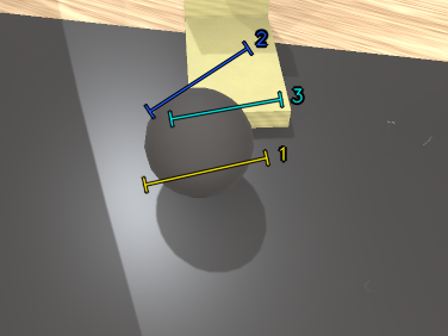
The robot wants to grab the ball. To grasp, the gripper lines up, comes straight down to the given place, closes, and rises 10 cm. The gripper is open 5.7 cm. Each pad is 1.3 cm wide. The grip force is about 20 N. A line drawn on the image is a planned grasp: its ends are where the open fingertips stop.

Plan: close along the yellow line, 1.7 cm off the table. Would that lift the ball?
Yes.
